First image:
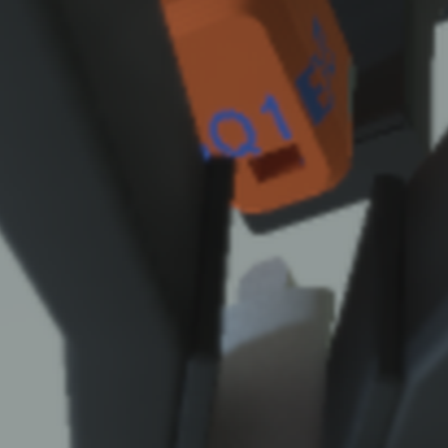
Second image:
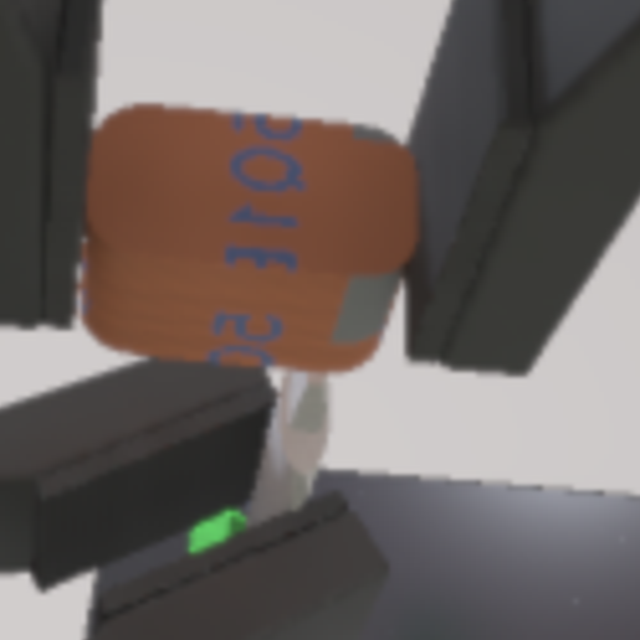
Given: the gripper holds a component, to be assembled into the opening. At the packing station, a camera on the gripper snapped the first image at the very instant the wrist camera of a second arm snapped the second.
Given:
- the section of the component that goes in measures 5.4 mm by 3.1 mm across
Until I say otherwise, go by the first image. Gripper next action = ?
Shift the component 3.8 mm to the near side. Then slide it straight in.
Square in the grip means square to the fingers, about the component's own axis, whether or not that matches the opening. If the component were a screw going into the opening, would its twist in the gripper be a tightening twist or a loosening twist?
It would be a loosening twist of 31.3 degrees.
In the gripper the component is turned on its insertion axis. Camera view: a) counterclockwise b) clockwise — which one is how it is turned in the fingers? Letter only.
a
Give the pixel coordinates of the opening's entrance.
(276, 163)
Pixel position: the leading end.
(269, 265)
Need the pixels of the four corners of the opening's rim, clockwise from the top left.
(246, 160), (295, 142), (307, 167), (258, 184)
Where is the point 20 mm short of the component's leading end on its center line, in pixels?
(260, 414)
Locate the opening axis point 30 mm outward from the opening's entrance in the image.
(262, 383)
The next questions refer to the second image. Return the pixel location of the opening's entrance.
(298, 318)
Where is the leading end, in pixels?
(316, 371)
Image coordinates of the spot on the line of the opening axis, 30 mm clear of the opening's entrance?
(253, 482)
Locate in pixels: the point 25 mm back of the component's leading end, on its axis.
(277, 497)
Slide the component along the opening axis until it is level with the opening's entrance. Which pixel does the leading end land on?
(336, 305)
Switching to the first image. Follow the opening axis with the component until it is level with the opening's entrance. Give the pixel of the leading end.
(274, 193)
